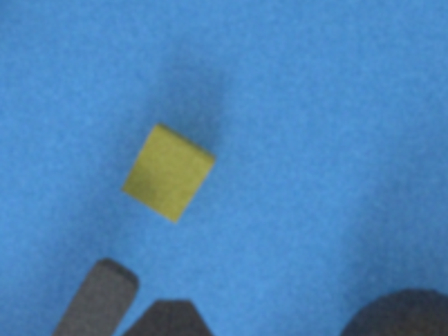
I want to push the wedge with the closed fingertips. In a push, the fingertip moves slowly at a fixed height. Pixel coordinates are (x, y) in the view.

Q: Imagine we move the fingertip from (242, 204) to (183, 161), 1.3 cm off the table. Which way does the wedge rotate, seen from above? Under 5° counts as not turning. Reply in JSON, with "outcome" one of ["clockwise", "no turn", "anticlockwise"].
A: {"outcome": "anticlockwise"}
